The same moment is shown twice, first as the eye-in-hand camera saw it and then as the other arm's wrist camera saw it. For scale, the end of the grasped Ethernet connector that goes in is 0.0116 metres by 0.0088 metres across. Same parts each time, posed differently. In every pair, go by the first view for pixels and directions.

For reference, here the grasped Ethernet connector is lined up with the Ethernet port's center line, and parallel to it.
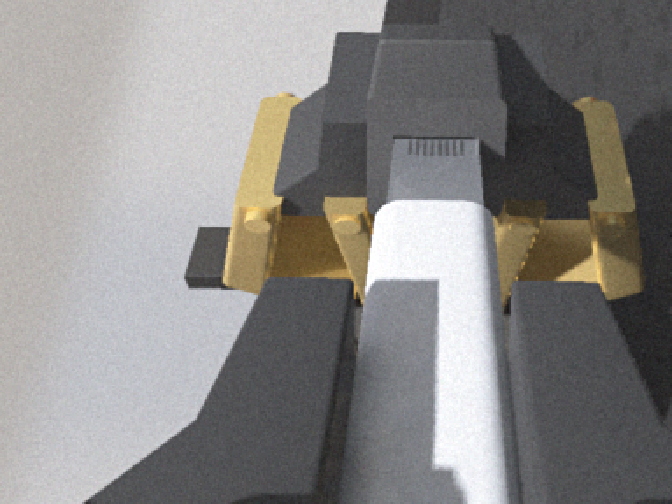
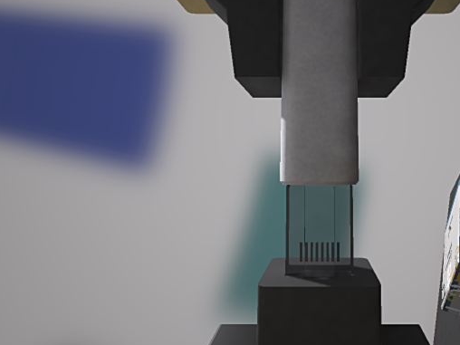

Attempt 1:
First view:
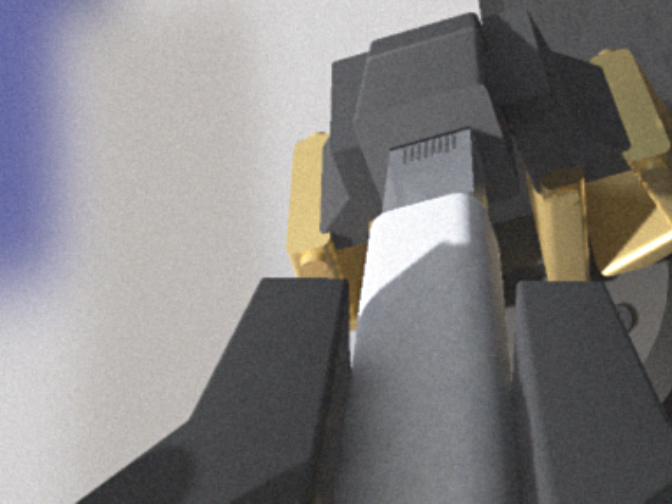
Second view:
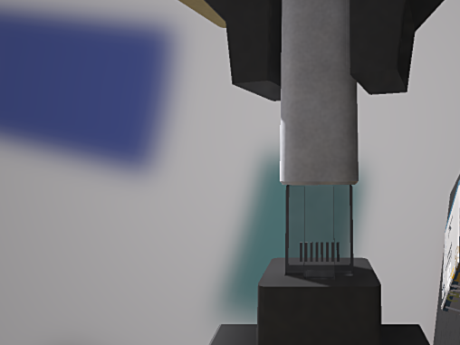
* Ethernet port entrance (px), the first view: [437, 157]
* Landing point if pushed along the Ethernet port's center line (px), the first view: [437, 158]

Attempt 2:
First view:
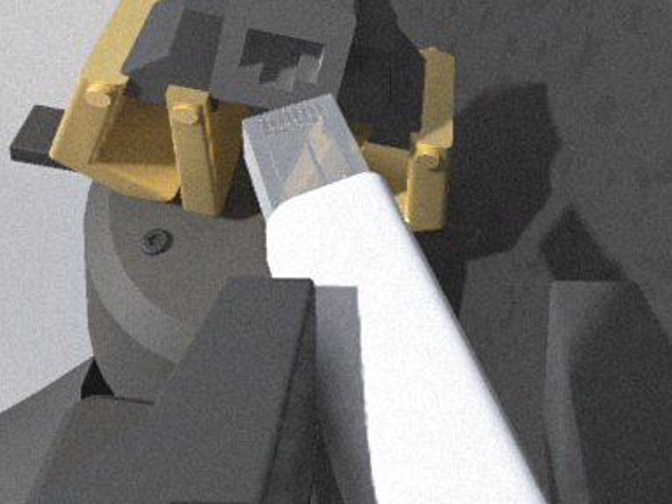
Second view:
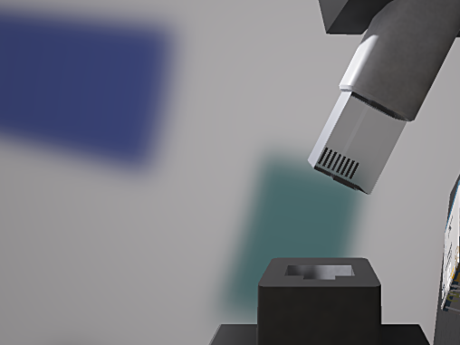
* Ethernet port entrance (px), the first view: [282, 56]
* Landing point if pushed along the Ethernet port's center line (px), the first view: [303, 60]
